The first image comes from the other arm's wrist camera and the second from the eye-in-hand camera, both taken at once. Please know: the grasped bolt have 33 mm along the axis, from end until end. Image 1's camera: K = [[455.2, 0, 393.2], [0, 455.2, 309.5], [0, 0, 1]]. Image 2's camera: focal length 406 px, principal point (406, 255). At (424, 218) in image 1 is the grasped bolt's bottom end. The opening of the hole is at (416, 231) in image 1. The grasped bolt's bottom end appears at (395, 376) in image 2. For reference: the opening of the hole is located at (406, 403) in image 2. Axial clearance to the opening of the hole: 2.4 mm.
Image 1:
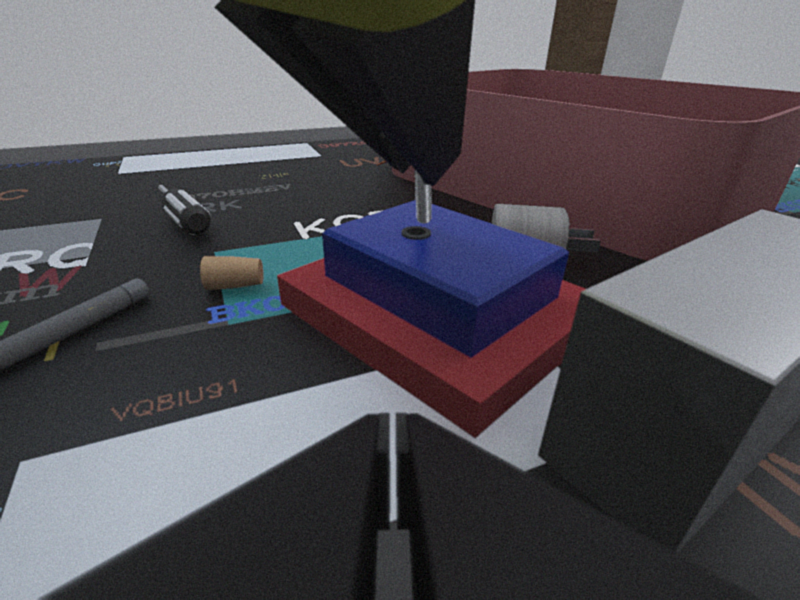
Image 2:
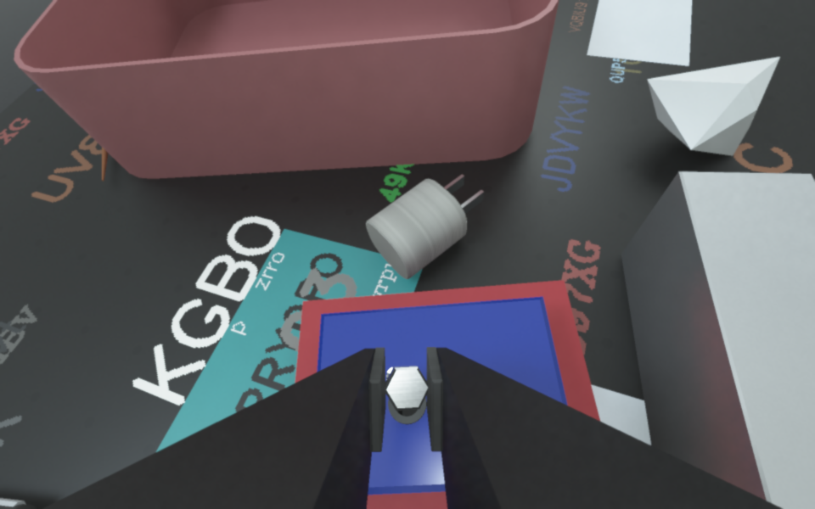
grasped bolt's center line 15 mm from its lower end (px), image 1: (423, 188)
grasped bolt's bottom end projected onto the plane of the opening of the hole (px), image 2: (396, 378)

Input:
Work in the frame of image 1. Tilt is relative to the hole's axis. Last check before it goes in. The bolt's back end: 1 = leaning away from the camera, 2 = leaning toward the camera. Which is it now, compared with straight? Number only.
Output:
2

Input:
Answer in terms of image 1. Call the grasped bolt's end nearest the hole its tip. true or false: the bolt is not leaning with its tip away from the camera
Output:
false
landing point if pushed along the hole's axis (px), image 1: (423, 224)
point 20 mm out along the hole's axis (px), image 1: (418, 179)
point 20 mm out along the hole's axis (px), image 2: (398, 389)
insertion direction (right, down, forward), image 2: [0.11, 0.49, 0.86]

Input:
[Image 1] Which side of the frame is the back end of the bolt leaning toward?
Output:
Left

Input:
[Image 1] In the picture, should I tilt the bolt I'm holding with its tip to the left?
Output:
Yes
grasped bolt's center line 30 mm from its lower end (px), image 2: (406, 387)
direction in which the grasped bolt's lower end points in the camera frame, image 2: [-0.11, 0.21, 0.97]

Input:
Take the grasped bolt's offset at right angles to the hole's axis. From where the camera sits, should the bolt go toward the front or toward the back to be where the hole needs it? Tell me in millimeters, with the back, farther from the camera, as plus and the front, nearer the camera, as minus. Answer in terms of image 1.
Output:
-7.5 mm

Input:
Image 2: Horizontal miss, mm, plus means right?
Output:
-3.2 mm

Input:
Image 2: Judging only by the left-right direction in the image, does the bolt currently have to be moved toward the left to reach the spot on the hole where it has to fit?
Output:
No
